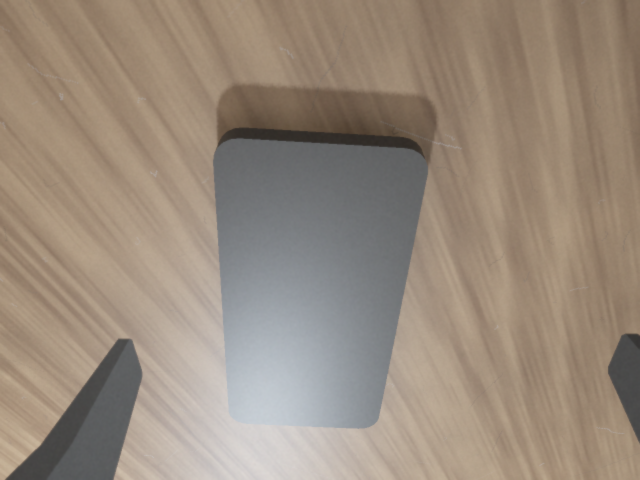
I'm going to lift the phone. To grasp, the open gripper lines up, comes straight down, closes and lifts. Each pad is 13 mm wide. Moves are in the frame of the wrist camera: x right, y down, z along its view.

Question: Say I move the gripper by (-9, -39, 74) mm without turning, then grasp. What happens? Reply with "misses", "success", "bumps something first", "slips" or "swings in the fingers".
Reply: misses

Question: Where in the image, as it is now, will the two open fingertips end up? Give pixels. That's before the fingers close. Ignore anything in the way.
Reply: (183, 206) and (479, 202)

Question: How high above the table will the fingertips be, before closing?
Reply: 15 mm

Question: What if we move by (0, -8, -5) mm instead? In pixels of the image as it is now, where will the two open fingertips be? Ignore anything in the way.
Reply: (129, 325) and (627, 319)

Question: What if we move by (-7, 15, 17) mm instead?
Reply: (133, 398) and (552, 395)

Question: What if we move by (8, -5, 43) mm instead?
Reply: (211, 310) and (562, 307)

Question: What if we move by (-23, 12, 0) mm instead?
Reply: (36, 407) and (512, 403)

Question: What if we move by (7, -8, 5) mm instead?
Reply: (173, 318) and (633, 313)

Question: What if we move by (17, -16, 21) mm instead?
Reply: (227, 280) and (633, 275)

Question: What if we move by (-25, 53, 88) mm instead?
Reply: (152, 439) and (428, 437)

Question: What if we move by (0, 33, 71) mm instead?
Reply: (204, 401) and (505, 399)
